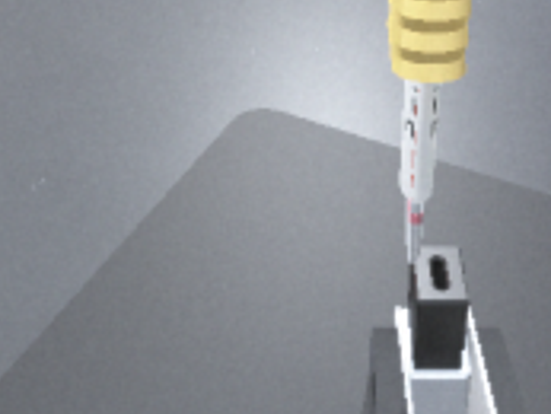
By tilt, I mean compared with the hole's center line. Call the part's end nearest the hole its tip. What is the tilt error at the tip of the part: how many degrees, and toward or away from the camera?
2.0° away from the camera
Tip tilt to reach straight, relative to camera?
2.0° toward the camera.
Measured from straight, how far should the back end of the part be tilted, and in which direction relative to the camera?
2.0°, away from the camera
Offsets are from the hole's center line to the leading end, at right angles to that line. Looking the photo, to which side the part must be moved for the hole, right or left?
Right
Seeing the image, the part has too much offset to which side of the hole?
The left
